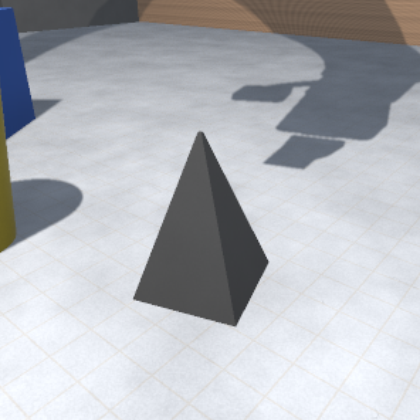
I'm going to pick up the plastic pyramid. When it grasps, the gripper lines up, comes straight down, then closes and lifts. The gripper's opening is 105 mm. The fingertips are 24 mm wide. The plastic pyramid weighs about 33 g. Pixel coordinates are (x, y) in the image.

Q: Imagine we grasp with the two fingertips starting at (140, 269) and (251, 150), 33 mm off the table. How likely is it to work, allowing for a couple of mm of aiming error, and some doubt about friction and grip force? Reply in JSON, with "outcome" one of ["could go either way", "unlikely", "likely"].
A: {"outcome": "likely"}
